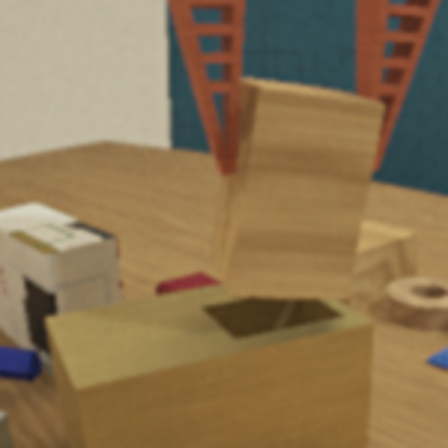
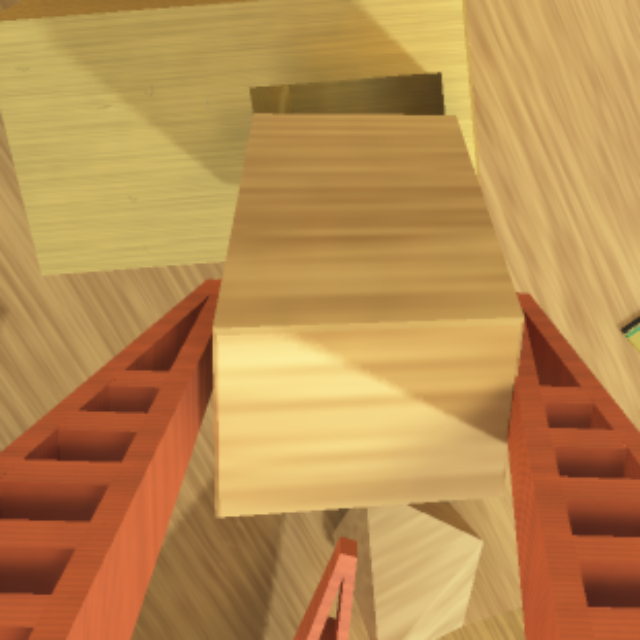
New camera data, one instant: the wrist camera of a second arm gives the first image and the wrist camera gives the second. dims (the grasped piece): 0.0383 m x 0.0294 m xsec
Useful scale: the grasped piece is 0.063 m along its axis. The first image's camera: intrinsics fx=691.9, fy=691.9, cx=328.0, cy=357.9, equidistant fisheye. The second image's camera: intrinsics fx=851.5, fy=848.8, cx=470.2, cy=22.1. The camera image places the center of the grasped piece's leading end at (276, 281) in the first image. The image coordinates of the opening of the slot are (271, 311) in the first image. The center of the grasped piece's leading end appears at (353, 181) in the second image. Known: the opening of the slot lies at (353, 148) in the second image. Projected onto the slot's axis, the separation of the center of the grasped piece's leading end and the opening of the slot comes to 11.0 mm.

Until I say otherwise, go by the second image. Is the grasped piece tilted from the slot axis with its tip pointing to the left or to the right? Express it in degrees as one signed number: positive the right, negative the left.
-9

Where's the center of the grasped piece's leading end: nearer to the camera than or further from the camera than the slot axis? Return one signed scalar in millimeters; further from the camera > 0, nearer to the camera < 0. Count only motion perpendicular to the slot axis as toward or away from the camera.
1.7

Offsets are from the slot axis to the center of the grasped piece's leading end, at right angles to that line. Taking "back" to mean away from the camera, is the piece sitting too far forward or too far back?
too far back

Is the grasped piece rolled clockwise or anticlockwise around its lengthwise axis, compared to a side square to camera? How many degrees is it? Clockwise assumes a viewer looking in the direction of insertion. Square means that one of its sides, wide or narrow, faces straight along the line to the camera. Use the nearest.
5° clockwise

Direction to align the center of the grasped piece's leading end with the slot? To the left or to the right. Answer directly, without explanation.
left

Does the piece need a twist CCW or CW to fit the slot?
It needs a 9° twist CCW.

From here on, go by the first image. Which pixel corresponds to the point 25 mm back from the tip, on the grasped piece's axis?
(288, 207)

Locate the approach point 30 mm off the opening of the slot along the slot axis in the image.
(270, 224)

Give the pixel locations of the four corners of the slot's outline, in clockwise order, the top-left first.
(200, 307), (302, 287), (345, 316), (234, 339)

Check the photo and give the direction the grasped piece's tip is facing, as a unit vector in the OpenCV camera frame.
[-0.17, 0.89, 0.42]

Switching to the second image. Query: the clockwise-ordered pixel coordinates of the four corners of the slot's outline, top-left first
(249, 87), (441, 72), (454, 206), (270, 221)

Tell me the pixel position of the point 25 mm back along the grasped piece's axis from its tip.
(358, 253)

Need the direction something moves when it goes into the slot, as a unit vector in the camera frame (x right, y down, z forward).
[-0.01, -0.27, 0.96]

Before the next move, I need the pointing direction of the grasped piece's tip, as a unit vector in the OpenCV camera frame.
[-0.16, -0.32, 0.94]

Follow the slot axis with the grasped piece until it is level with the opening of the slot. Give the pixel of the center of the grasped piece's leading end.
(360, 157)

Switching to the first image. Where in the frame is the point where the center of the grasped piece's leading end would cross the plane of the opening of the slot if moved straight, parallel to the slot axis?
(277, 313)

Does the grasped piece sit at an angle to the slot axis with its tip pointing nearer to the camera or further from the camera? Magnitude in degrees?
0°
